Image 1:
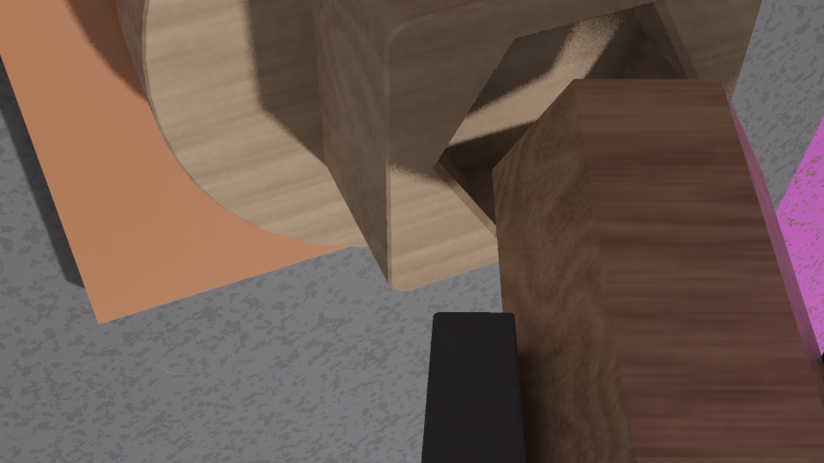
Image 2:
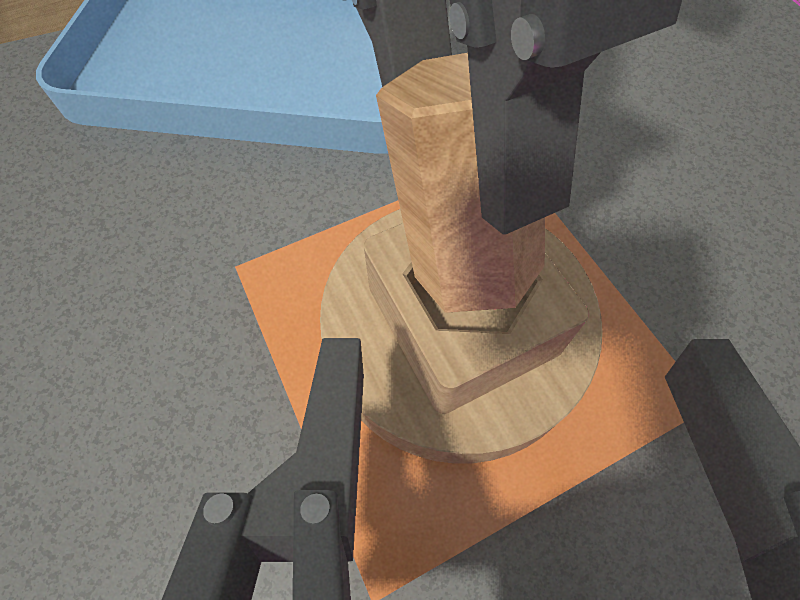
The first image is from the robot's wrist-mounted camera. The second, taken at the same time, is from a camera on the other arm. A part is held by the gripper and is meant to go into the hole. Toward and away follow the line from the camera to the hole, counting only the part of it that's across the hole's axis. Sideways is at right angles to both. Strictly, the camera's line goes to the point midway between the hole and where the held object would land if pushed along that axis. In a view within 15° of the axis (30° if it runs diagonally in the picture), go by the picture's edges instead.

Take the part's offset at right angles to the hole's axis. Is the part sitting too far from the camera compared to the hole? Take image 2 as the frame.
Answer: No
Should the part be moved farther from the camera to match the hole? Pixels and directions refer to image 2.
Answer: Yes
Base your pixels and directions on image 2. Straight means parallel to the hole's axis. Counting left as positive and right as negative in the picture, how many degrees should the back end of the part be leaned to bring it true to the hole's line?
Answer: -15°
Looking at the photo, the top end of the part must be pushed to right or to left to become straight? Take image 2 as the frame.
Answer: right
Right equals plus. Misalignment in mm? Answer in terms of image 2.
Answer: 1.5 mm
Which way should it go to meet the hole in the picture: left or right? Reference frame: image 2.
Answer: Left
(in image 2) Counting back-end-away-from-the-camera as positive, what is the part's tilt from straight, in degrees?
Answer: 17 degrees
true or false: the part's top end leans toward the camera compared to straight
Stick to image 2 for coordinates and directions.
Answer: false
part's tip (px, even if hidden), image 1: (625, 163)
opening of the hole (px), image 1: (573, 127)
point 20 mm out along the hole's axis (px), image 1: (657, 235)
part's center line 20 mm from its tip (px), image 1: (650, 289)
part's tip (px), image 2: (478, 275)
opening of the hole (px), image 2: (472, 276)
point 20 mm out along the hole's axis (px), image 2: (482, 235)
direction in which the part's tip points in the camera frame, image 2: [0.18, 0.73, 0.66]
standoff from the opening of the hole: 7.3 mm
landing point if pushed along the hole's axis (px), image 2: (475, 288)
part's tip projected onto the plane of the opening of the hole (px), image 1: (596, 126)
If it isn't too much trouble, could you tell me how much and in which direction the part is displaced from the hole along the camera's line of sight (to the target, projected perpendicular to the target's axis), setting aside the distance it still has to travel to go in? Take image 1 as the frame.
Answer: 3.0 mm away from the camera
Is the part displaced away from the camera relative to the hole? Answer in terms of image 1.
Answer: Yes
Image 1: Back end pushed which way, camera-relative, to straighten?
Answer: Away from the camera.
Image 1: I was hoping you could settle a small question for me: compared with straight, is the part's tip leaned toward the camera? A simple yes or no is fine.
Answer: No
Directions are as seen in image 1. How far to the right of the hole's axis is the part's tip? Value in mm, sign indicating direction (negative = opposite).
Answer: +2.3
